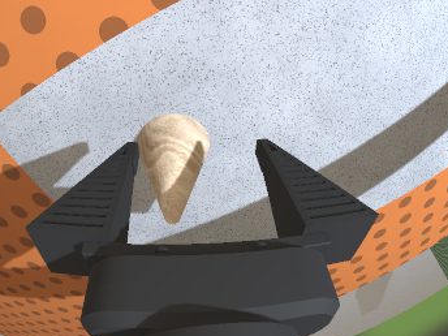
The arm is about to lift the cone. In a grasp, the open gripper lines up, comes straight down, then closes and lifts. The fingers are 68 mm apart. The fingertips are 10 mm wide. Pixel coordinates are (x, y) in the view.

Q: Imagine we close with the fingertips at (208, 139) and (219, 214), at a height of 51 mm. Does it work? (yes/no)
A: no
